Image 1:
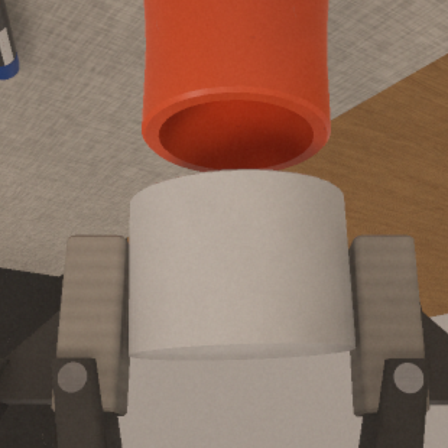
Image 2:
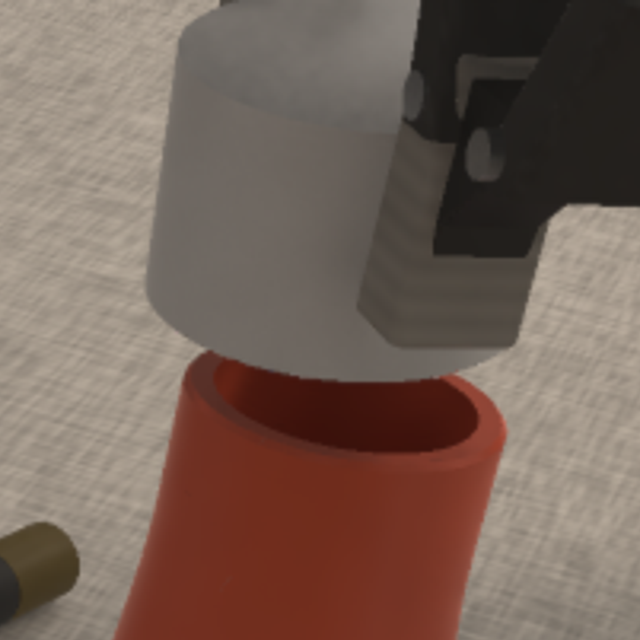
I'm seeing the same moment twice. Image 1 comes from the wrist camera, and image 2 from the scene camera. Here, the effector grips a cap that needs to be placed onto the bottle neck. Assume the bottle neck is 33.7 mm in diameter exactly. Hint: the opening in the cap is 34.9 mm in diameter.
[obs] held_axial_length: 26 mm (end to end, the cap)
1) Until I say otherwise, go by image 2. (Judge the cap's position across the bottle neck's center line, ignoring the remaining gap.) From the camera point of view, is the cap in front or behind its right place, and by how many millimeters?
In front, 1.9 mm
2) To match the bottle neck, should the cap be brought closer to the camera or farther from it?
Farther
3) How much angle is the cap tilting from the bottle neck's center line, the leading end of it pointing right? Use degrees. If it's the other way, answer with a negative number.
3
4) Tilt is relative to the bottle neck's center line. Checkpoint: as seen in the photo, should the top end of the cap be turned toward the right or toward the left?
right
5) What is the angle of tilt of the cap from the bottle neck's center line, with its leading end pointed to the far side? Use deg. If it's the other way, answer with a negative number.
4
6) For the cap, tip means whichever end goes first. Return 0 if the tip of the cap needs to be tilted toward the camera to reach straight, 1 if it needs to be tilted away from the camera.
0
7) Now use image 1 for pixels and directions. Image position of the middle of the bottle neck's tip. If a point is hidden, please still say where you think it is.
(236, 138)
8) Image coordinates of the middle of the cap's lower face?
(236, 204)
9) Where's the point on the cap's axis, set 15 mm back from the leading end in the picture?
(239, 287)
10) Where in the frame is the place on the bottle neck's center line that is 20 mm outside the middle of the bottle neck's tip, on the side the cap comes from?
(235, 246)
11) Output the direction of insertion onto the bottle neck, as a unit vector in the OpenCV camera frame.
[0.00, -0.94, 0.34]
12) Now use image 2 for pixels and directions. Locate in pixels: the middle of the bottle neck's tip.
(345, 397)
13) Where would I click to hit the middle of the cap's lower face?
(330, 300)
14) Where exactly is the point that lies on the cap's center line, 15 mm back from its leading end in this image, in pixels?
(354, 164)
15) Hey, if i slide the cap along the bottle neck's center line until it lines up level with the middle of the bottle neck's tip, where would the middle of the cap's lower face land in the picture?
(307, 397)
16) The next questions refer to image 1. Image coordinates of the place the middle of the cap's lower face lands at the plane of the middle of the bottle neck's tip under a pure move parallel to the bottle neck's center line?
(236, 149)
